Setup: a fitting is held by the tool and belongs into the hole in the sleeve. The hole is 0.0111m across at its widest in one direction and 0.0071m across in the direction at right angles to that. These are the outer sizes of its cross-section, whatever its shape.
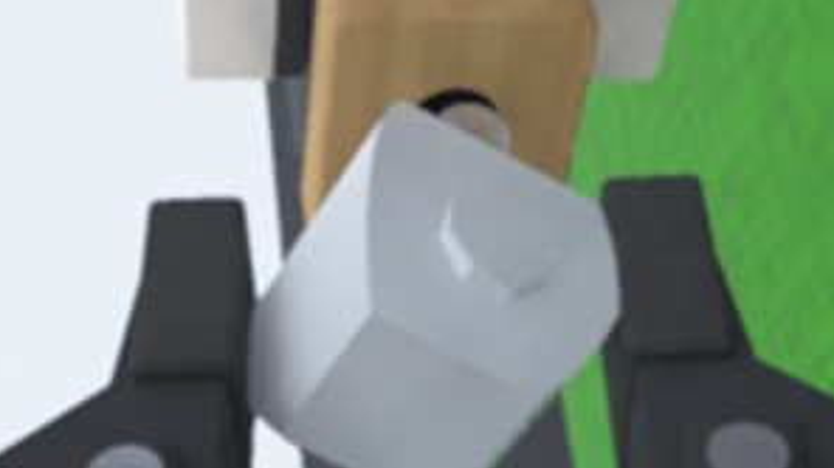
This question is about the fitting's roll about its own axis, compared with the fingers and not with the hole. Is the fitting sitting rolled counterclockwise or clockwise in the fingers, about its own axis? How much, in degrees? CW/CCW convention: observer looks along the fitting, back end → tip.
clockwise, 31 degrees
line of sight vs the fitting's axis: 36 degrees
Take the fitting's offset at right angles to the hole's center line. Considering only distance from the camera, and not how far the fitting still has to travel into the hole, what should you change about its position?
Move it farther from the camera
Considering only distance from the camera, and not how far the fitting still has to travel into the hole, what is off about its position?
It is too close to the camera
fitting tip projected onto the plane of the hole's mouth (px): (451, 128)
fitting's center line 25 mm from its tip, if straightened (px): (515, 397)
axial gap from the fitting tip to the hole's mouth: 2.9 mm
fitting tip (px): (457, 153)
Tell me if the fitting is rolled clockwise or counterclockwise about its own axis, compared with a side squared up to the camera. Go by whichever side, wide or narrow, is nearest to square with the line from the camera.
clockwise
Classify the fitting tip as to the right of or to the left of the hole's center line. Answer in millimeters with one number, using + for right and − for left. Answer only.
0.5
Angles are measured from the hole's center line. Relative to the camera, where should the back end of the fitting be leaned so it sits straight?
Away from the camera
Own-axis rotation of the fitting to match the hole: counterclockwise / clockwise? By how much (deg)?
counterclockwise, 23 degrees
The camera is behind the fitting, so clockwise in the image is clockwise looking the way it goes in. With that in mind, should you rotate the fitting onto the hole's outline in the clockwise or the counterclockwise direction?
Rotate it in the counterclockwise direction.
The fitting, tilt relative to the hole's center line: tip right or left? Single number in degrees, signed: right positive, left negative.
14
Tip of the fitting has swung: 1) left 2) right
2
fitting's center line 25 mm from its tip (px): (414, 380)
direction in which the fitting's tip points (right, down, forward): [0.17, -0.66, 0.73]
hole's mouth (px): (449, 147)
